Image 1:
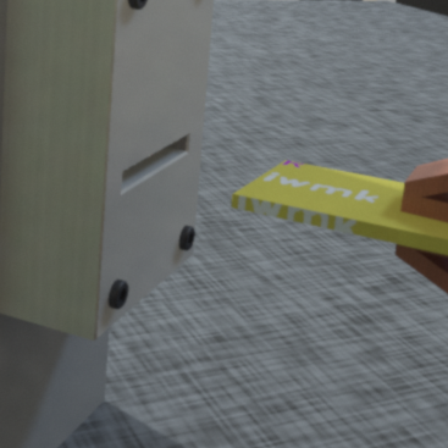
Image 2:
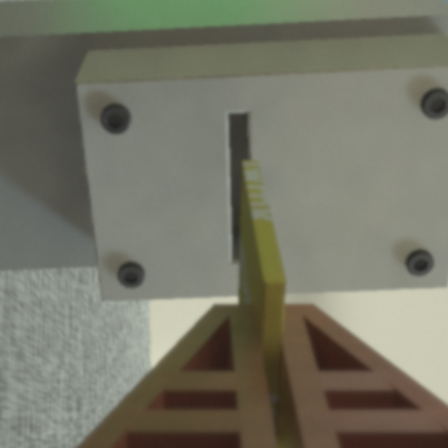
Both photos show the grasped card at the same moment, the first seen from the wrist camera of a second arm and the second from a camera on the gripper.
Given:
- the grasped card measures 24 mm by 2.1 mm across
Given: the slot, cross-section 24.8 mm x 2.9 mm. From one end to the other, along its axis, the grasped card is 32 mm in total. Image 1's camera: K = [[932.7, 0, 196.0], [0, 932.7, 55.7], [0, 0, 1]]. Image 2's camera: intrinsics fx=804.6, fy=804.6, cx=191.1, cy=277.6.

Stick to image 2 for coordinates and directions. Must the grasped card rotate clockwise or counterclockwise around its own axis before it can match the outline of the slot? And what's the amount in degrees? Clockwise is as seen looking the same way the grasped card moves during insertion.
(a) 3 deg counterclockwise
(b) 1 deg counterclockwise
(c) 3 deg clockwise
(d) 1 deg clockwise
a
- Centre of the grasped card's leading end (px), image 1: [259, 181]
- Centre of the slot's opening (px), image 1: [158, 161]
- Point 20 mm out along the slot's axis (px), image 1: [274, 185]
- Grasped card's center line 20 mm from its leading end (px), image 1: [386, 207]
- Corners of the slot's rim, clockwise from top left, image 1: [123, 173], [189, 135], [187, 151], [122, 191]
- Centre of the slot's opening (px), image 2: [239, 191]
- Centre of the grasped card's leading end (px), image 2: [247, 243]
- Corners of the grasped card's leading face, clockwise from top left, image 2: [242, 159], [258, 159], [251, 318], [237, 318]
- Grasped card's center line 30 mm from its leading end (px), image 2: [267, 373]
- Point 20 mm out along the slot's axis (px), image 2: [247, 252]
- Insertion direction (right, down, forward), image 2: [0.00, -0.50, 0.87]
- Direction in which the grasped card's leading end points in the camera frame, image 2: [-0.01, -0.48, 0.88]
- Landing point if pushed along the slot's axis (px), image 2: [240, 191]
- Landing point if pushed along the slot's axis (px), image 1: [158, 160]
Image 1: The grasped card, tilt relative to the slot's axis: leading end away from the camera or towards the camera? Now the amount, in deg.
Away, 1 deg
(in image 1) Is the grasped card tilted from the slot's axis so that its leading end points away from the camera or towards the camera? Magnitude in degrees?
Away, 1 deg
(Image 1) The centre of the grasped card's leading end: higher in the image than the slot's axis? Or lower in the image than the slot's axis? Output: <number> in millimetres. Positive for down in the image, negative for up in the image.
-0.1
